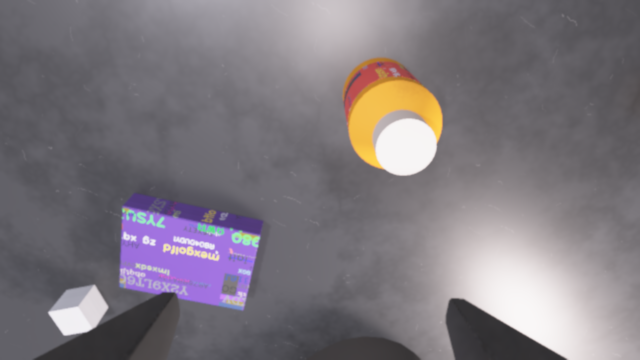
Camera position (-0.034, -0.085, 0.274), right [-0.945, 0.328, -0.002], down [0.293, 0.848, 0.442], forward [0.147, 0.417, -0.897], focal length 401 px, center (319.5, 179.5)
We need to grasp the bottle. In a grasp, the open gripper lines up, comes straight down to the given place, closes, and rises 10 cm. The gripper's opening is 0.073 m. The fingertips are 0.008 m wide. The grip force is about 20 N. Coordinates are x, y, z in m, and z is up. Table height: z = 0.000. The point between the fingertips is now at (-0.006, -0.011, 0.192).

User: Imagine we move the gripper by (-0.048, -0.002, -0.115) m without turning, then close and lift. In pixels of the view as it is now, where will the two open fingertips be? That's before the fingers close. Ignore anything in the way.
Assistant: (333, 113) and (476, 117)

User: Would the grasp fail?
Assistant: No.

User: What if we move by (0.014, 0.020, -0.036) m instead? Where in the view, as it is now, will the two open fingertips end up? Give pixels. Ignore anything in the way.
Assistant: (201, 282) and (394, 286)

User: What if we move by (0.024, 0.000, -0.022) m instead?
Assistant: (135, 272) and (356, 277)
